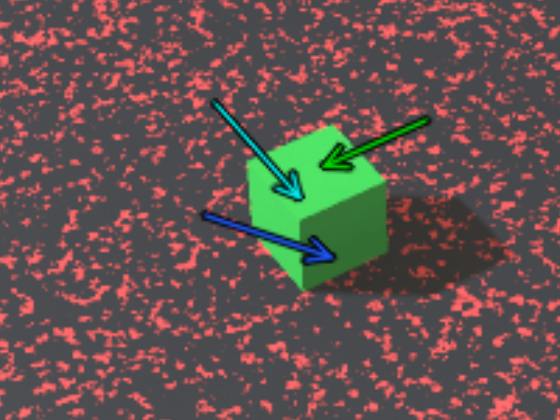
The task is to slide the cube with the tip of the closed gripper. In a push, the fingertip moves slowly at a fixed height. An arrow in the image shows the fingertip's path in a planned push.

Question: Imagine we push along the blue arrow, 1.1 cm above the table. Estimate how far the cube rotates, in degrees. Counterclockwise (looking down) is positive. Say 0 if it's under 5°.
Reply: 27
